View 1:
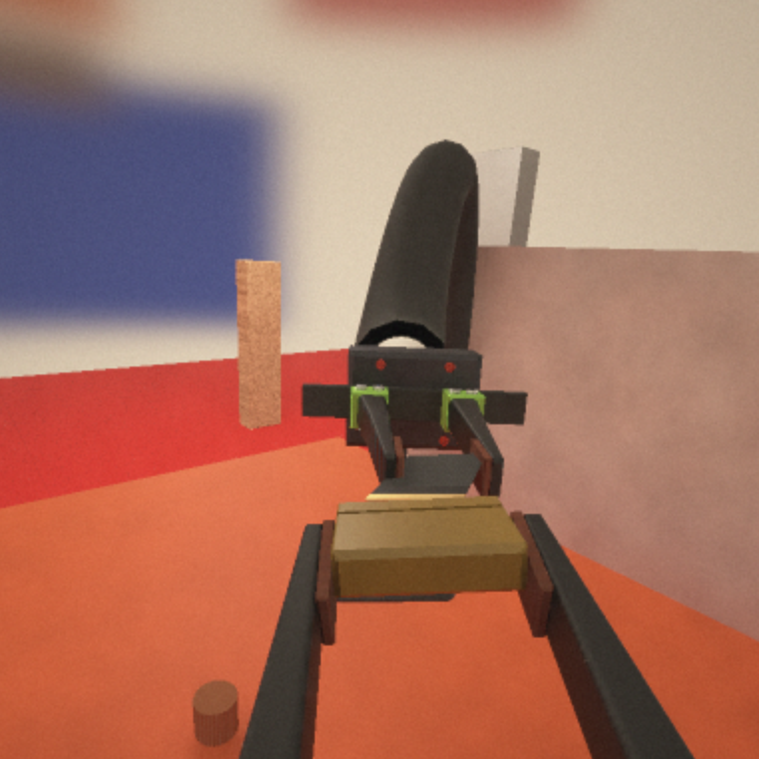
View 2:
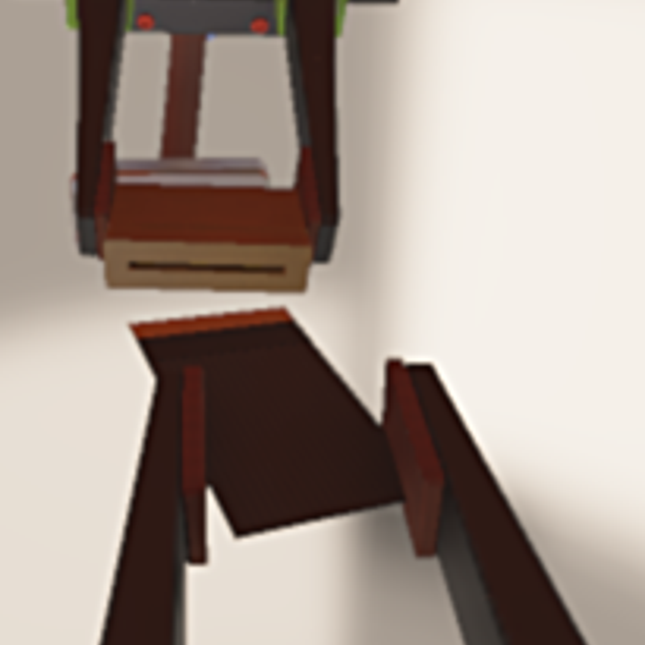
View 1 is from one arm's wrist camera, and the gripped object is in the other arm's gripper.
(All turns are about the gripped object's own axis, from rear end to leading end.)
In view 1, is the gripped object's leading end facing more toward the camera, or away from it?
toward
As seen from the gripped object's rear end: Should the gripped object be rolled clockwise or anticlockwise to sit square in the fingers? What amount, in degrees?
anticlockwise, 11°
